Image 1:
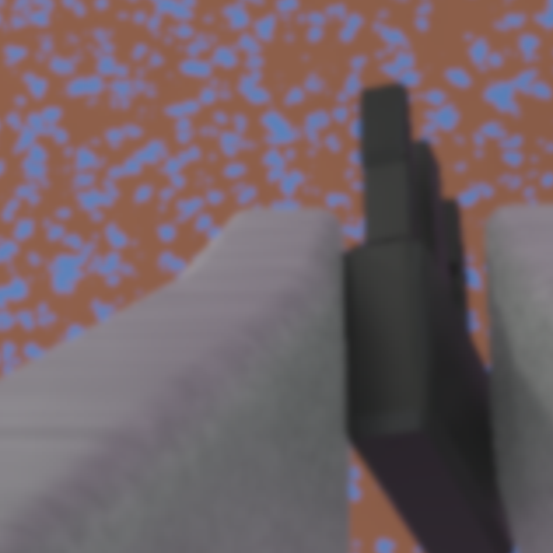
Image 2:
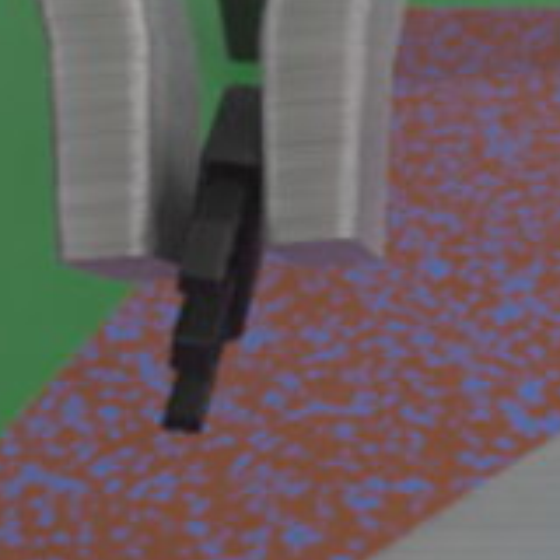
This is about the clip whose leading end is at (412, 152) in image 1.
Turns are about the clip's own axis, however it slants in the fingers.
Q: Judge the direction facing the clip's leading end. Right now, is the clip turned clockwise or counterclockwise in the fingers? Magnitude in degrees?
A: clockwise, 16 degrees
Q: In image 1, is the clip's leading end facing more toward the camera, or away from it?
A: away
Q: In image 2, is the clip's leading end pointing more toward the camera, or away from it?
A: toward
